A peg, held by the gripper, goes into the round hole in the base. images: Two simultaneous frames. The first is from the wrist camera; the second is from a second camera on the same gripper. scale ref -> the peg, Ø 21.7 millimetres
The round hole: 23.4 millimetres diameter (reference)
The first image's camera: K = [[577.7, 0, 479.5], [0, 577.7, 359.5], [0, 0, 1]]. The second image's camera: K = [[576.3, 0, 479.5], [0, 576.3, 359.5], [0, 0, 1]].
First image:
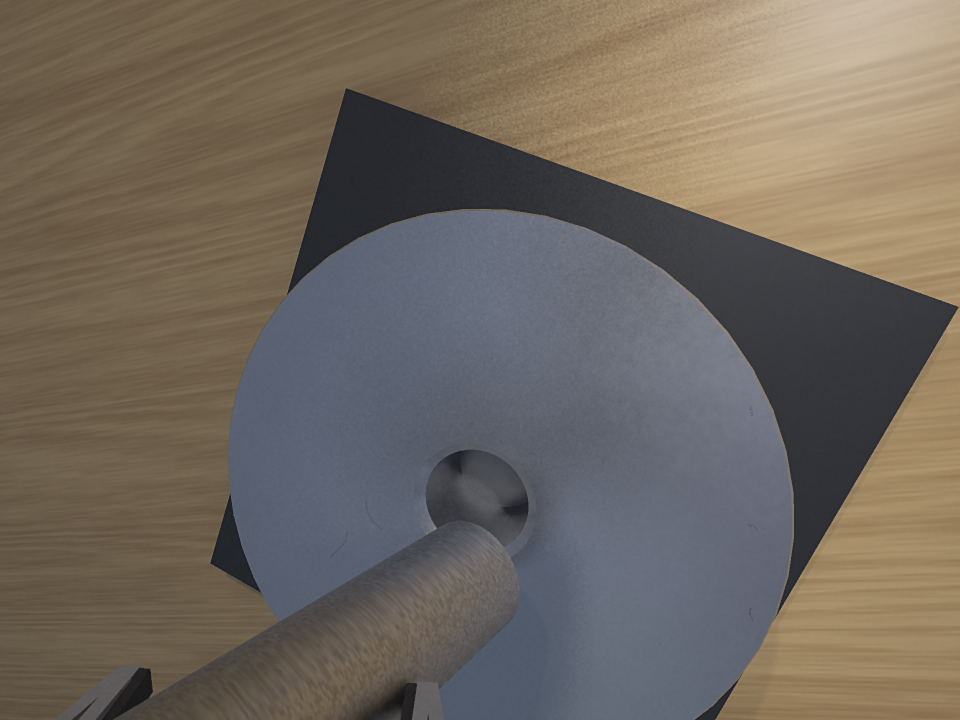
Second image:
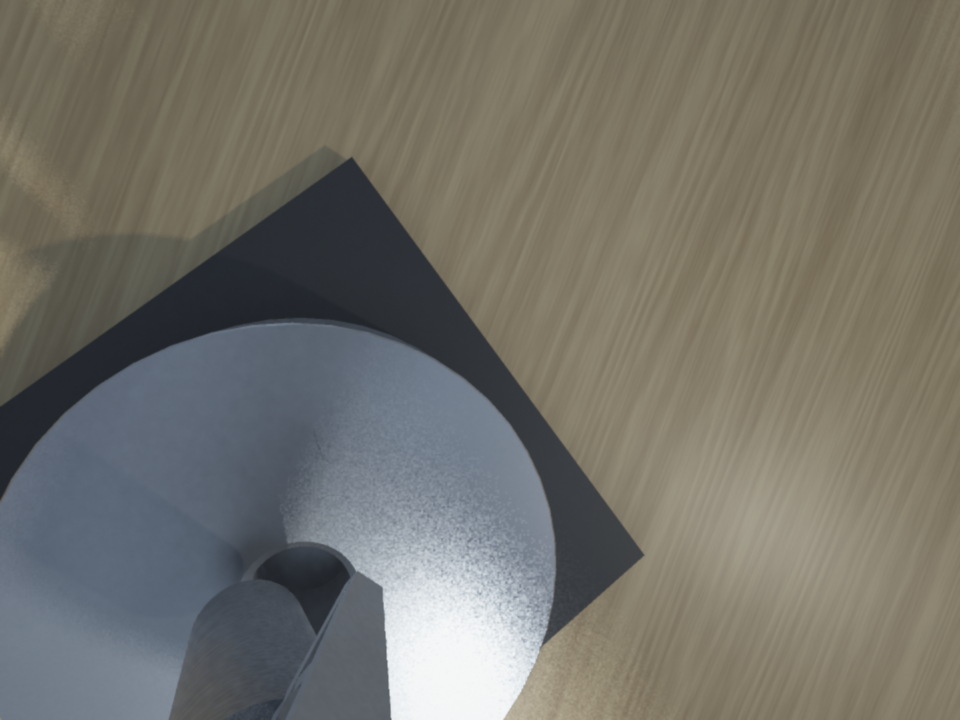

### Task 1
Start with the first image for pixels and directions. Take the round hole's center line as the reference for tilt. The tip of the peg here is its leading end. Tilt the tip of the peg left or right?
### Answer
Left

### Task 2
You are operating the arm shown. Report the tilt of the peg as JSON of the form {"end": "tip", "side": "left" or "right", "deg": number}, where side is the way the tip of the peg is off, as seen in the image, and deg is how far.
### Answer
{"end": "tip", "side": "right", "deg": 19}

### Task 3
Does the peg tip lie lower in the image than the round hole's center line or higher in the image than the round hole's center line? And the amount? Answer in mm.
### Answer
8 mm lower

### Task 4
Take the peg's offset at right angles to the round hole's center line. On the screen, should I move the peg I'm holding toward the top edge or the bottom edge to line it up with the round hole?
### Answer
top

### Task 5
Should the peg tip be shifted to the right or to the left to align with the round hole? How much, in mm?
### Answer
4 mm left
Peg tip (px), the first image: x=471, y=575
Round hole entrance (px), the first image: x=473, y=504
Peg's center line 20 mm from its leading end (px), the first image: x=400, y=628
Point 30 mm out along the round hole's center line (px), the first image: x=421, y=575
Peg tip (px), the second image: x=249, y=637
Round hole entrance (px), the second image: x=299, y=599
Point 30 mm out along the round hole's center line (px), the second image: x=289, y=685
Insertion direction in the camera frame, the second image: [-0.24, -0.11, 0.96]
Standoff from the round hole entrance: 14 mm
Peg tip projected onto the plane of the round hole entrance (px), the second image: x=258, y=600
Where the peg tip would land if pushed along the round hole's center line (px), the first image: x=490, y=542

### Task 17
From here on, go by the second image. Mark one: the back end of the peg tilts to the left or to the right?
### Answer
right

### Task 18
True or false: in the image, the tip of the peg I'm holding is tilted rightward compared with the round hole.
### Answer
False

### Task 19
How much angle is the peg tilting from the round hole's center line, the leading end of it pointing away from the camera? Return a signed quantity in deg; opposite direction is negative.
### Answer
18
